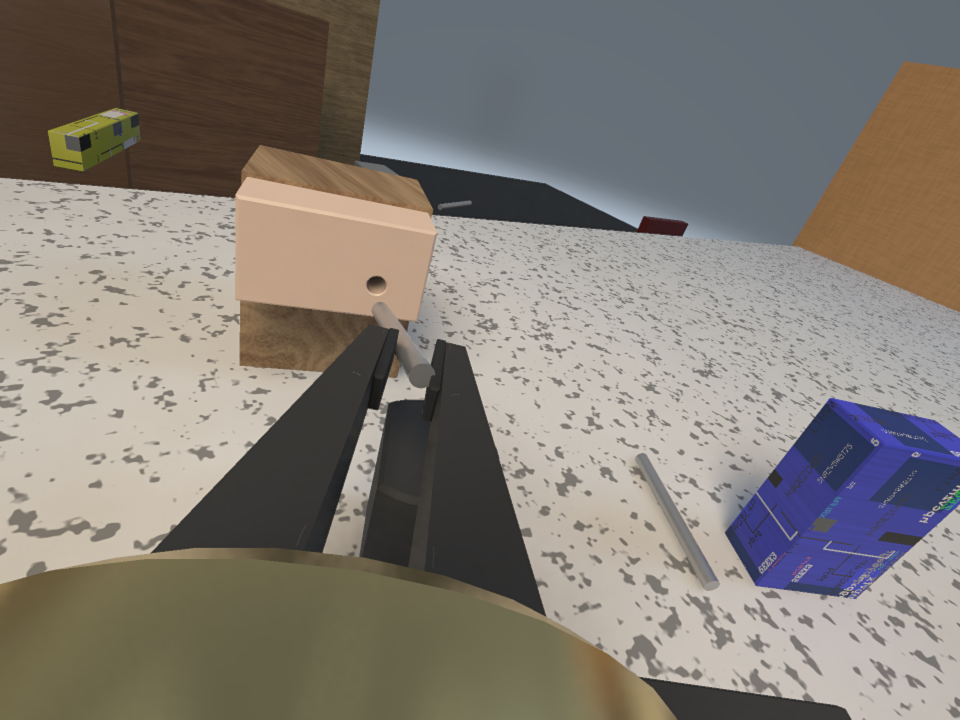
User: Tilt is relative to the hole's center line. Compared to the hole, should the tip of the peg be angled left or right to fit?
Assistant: Right.

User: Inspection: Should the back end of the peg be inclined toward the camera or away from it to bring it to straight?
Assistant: The back end should be inclined 14° away from the camera.

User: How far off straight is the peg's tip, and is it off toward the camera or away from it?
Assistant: 14°, away from the camera

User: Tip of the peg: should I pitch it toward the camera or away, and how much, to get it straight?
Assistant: Toward, 14°
